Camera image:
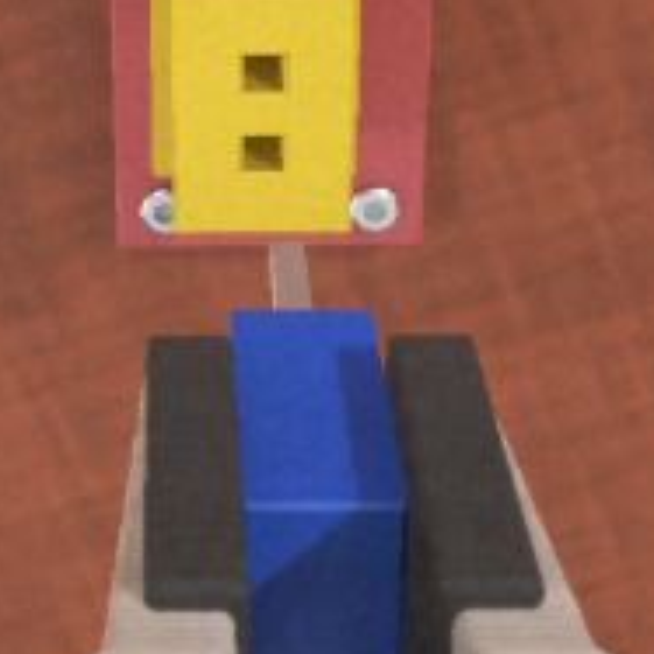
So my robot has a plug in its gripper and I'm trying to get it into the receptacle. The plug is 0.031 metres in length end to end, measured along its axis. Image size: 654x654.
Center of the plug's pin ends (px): x=286, y=302
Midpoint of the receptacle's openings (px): x=263, y=116
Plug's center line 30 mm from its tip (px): x=320, y=612
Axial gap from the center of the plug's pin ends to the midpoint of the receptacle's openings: 28.5 mm
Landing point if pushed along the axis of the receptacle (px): x=263, y=116
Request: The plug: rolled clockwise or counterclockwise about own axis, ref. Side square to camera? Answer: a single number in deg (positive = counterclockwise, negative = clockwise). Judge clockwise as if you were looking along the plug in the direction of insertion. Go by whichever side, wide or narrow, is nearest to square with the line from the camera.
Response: -6
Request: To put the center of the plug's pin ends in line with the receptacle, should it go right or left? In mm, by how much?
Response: 0.0 mm
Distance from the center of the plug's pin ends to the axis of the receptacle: 0.0 mm
